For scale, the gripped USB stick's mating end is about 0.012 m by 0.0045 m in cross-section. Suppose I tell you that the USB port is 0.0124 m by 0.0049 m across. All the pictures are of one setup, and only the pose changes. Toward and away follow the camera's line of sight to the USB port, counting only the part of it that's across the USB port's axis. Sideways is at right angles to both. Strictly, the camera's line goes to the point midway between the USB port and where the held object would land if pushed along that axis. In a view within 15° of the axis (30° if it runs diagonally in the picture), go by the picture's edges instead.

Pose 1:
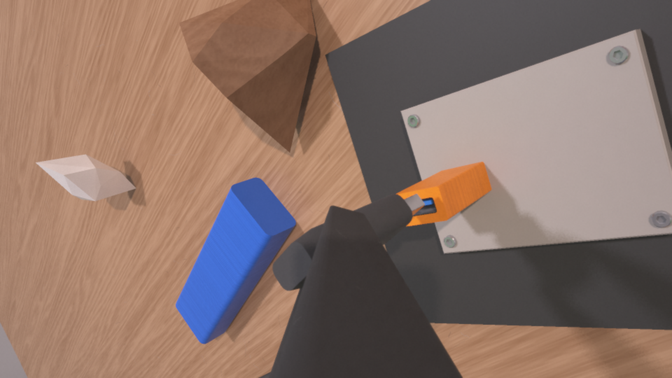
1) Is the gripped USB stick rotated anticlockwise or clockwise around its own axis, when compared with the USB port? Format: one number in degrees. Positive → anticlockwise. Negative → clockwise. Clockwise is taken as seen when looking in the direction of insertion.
26
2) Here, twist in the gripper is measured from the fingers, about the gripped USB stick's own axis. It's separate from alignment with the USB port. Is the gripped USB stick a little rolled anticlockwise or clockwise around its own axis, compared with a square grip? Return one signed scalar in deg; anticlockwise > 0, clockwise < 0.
-19

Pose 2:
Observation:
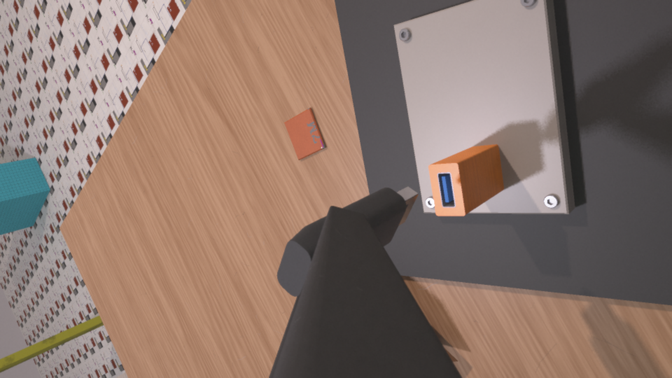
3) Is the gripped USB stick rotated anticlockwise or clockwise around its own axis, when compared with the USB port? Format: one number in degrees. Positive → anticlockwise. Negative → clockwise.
-36
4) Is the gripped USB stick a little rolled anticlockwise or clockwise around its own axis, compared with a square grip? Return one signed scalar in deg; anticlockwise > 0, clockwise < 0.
0
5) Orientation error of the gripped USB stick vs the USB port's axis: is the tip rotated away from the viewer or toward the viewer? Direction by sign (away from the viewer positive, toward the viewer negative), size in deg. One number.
1

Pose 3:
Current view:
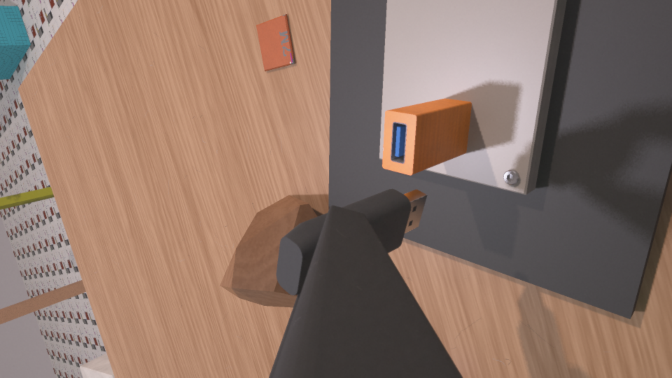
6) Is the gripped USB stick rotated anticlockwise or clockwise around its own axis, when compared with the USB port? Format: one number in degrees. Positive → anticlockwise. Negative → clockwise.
-12
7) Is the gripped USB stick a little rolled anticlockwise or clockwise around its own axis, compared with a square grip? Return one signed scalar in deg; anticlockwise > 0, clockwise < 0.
9
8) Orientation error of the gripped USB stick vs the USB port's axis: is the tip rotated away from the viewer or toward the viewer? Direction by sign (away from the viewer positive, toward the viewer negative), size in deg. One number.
-3

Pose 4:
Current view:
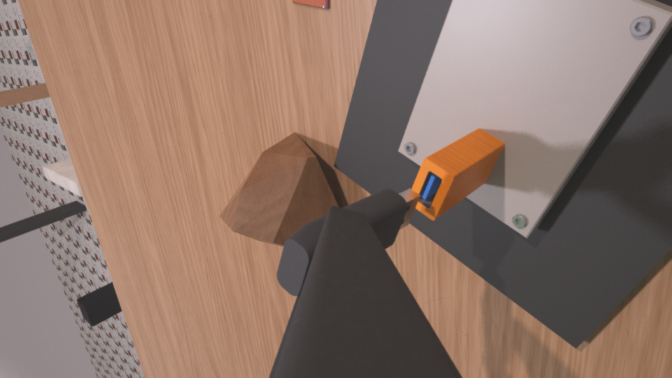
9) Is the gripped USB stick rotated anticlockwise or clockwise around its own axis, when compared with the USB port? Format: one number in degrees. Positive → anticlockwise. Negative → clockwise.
3
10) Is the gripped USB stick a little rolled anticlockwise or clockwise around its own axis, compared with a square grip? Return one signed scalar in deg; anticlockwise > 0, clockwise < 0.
3
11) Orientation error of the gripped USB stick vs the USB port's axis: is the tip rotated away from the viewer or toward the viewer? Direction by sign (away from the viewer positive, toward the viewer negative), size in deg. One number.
7

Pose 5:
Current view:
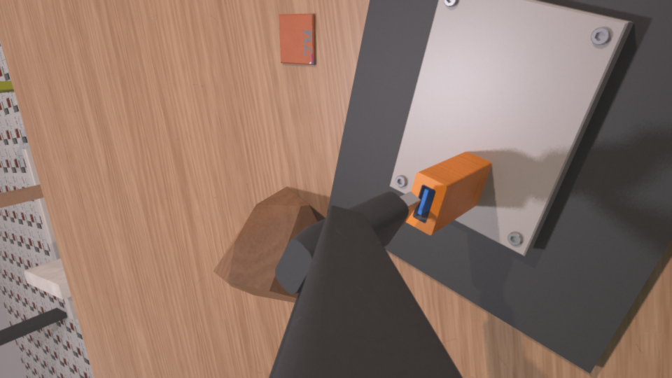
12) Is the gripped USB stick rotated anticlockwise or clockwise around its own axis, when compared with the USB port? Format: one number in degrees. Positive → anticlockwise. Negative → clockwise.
-16
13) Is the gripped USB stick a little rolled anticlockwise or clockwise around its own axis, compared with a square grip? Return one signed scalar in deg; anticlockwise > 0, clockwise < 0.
-7
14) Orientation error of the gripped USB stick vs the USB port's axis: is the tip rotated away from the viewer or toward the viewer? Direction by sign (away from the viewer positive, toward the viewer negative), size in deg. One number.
1

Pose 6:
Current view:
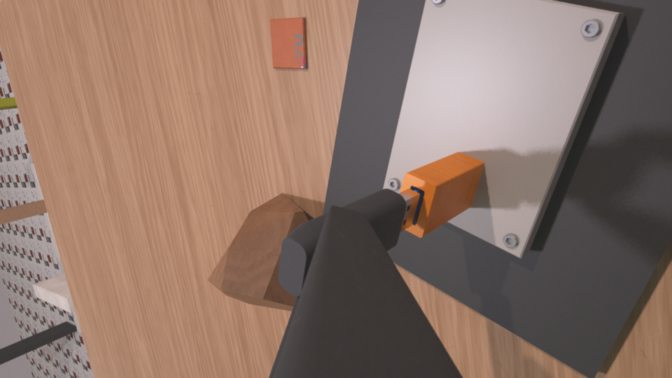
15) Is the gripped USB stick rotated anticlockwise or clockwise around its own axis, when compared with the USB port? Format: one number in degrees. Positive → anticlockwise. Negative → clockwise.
0
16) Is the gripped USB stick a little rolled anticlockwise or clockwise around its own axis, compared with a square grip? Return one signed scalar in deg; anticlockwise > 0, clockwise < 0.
11
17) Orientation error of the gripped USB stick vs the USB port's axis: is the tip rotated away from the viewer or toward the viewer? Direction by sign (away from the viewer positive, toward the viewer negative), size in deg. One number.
0

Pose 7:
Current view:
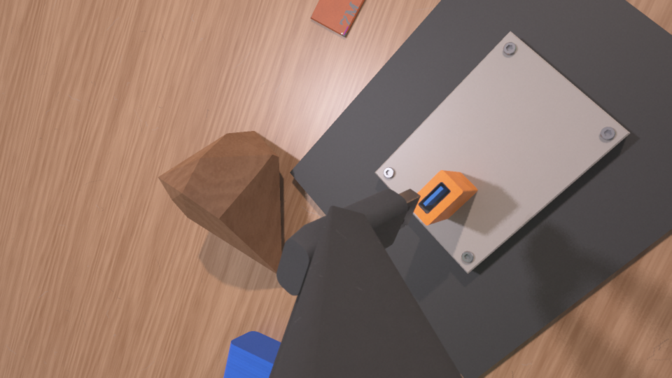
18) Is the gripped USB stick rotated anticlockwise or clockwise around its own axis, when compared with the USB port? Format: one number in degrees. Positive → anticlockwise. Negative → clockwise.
15
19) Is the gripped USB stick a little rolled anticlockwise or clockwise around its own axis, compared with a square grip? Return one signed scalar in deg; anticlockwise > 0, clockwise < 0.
2
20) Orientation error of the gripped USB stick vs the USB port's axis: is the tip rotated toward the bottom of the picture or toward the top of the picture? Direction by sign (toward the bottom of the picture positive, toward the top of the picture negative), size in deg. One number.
-14

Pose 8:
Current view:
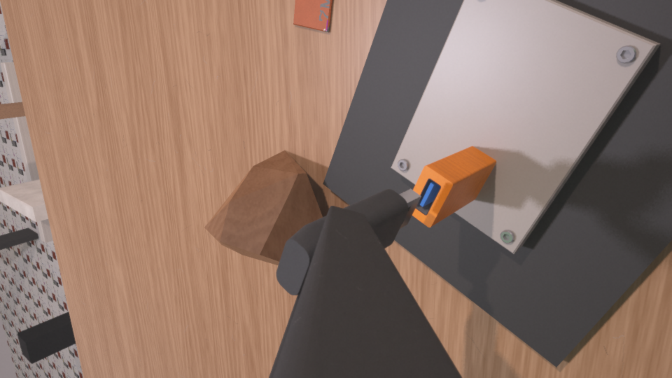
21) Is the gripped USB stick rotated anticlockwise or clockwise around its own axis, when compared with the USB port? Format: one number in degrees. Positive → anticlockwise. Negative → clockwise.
0
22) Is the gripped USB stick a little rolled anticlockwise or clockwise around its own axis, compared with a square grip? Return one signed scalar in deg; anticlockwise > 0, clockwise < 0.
0
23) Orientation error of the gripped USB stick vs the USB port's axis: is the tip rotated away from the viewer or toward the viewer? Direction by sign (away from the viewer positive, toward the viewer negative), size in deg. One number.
0
